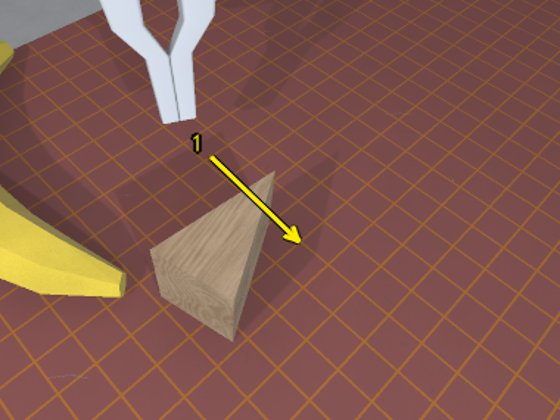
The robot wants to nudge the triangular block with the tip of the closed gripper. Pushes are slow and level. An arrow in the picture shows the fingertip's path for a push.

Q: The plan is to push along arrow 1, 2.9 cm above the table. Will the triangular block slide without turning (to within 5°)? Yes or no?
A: No
